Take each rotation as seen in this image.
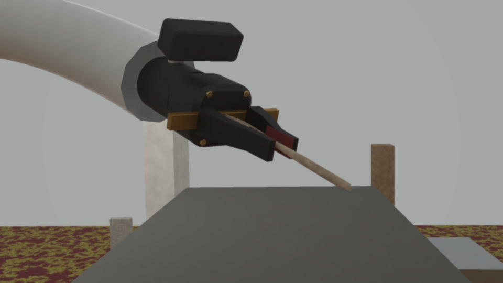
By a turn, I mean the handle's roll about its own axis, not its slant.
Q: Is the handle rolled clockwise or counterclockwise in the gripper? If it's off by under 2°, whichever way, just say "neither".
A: clockwise
